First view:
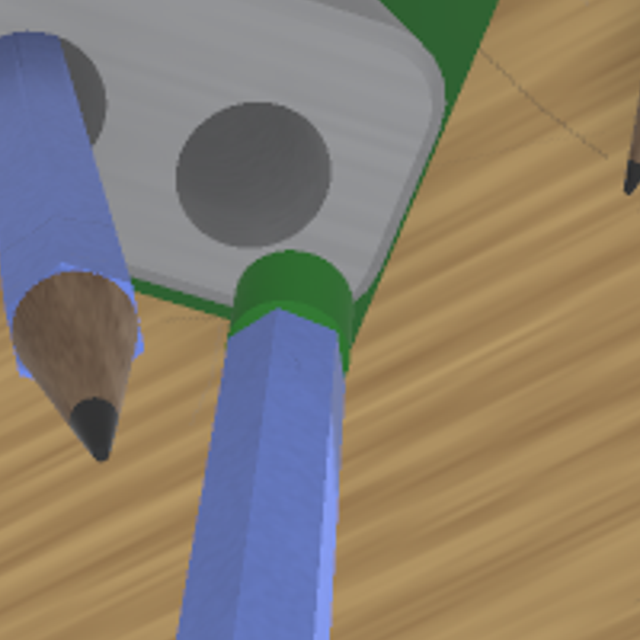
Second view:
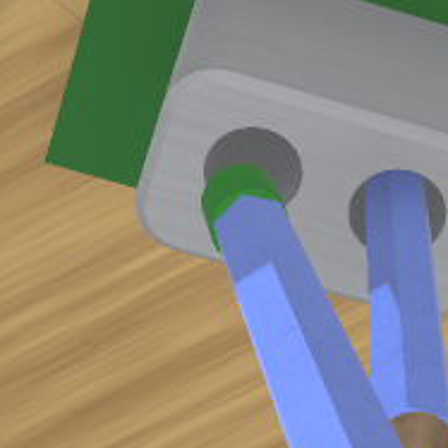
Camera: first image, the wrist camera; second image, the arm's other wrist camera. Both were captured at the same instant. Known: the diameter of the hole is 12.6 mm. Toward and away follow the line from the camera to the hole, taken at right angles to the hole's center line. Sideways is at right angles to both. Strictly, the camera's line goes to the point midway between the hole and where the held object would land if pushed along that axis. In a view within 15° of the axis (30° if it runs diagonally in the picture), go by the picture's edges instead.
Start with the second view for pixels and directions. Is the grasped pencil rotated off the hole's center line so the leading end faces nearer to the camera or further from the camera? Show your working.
Leading end at [237, 196]
30 mm back along its center line: [291, 324]
If it were straight, that would be at [210, 362]
The difference has a component of 41.2 px nearer to the camera
At about 9.36 px/mm, that's 41.2 / 9.36 = 4.4 mm
Its rear end leans asin(4.4 / 30) = 8° that way, so its leading end points further from the camera
Answer: Further
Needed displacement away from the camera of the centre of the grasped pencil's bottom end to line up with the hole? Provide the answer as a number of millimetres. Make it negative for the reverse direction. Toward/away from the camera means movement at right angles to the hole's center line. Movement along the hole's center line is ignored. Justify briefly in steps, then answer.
The second view: leading end at [237, 196], hole at [253, 172]
The first view: leading end at [294, 295], hole at [253, 175]
Let g be the gap along the axis, d the offset away from the second view's camera, and s the offset to the right in the second view
s ≈ -1.5 mm
In the second view it looks 2.9 mm out along the axis: 0.48 g + 0.88 d + 0.01 s = 2.9
In the first view it looks 9.2 mm out along the axis: 0.39 g - 0.73 d - 0.57 s = 9.2
Solving: g = 13.7 mm, d = -4.1 mm
Answer: 4.1
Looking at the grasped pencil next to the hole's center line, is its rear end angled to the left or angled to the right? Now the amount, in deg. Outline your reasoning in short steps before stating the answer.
Leading end at [237, 196]
30 mm back along its center line: [291, 324]
If it were straight, that would be at [210, 362]
The difference has a component of 74.0 px to the right
At about 10.89 px/mm, that's 74.0 / 10.89 = 6.8 mm
Its rear end leans asin(6.8 / 30) = 13° that way, so its leading end points to the left
Answer: 13° right
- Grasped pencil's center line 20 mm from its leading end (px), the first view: [276, 447]
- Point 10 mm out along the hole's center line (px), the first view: [277, 221]
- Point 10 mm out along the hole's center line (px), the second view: [247, 213]
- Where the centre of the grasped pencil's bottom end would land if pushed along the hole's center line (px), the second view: [246, 140]
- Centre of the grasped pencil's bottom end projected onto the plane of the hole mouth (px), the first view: [260, 227]
